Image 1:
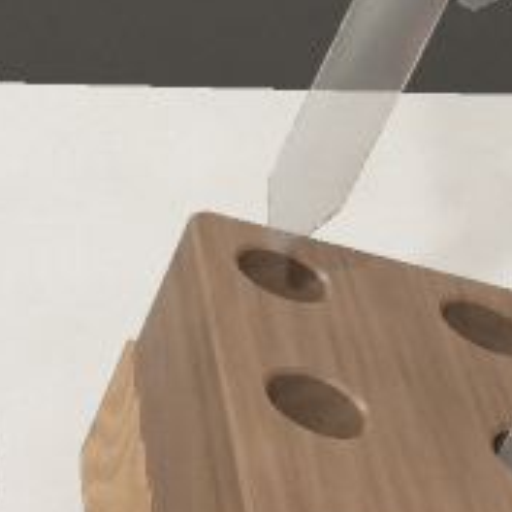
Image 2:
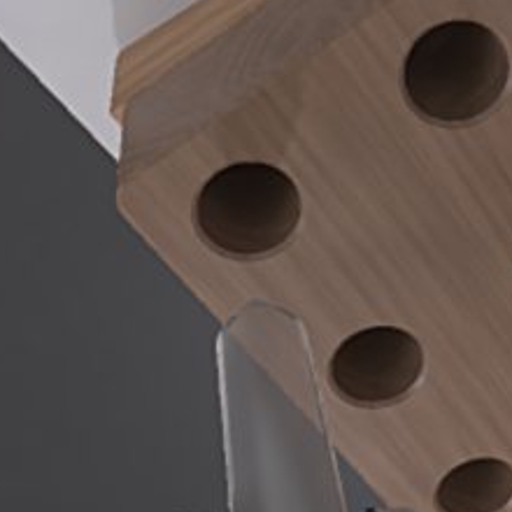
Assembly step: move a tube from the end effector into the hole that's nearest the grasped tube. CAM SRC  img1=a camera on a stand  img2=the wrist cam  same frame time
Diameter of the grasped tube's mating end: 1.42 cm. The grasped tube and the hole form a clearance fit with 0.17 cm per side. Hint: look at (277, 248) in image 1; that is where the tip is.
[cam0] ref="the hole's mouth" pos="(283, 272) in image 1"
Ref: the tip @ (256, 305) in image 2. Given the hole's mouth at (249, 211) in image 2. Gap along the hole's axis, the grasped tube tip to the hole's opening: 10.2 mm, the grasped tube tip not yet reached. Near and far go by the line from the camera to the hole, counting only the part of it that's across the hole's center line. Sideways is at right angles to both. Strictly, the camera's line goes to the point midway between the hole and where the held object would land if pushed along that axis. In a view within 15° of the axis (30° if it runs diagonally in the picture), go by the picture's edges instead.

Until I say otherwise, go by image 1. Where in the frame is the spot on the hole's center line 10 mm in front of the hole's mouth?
(303, 230)
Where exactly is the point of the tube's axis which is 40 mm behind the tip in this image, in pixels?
(369, 61)
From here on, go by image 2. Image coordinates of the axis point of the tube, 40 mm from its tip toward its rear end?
(279, 452)
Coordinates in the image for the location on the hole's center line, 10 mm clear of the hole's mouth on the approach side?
(254, 241)
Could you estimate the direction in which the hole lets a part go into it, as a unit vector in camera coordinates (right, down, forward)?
[-0.02, -0.57, 0.82]
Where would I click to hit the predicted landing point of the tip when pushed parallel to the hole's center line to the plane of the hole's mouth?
(251, 273)
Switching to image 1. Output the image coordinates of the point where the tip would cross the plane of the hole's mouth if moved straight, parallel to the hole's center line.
(256, 292)
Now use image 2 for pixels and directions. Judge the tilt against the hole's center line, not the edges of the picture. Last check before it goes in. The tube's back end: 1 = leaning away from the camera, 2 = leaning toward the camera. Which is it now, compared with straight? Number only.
2
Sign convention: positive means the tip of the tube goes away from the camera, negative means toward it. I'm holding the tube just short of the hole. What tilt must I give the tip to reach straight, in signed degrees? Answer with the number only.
-4
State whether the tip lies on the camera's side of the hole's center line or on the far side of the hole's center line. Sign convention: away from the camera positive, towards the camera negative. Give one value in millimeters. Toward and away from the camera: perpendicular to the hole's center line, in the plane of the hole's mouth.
12.1
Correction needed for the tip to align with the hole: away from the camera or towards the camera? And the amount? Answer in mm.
Towards, 12.1 mm
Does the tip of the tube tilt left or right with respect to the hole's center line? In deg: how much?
Left, 1°
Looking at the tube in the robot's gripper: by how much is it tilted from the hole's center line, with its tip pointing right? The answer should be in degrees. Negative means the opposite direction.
-1
